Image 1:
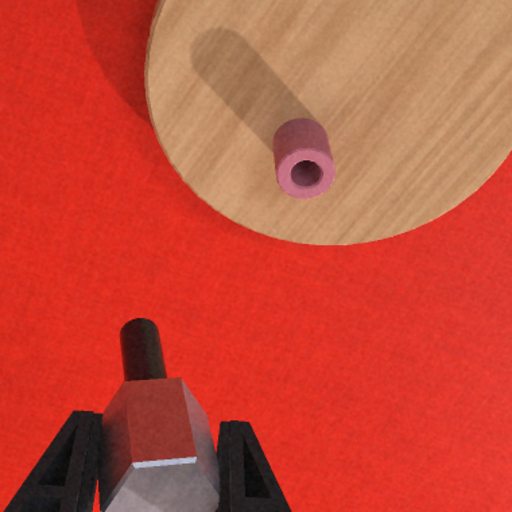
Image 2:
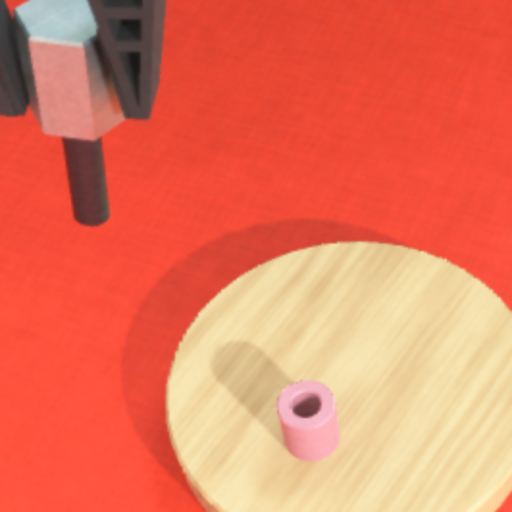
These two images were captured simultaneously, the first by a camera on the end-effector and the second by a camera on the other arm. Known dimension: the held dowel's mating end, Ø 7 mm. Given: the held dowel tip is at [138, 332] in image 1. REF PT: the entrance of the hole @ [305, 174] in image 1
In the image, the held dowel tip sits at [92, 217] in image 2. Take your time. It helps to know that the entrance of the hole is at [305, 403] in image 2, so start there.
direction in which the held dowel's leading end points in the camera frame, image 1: [-0.19, -0.37, 0.91]
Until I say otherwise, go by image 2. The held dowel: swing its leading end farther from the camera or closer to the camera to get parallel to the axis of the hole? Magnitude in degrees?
4 deg farther
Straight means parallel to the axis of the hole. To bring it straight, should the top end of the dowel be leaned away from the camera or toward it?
Lean it 4 degrees toward the camera.
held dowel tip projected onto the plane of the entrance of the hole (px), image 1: [158, 159]
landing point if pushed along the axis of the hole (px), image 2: [162, 392]
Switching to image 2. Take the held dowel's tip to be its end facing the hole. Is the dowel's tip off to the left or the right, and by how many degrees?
The left, 11°
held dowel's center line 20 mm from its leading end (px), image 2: [80, 131]
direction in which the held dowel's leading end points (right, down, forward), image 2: [-0.13, 0.58, 0.81]
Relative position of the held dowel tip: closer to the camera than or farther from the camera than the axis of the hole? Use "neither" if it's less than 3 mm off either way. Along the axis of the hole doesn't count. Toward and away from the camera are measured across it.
farther
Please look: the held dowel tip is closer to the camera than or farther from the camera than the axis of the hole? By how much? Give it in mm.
14.6 mm farther
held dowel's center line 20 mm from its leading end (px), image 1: [149, 402]
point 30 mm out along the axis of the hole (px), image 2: [292, 330]
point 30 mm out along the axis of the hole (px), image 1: [318, 246]
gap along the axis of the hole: 62.3 mm
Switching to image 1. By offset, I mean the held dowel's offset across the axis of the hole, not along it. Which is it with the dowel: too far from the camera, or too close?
Too close to the camera, 5.8 mm.
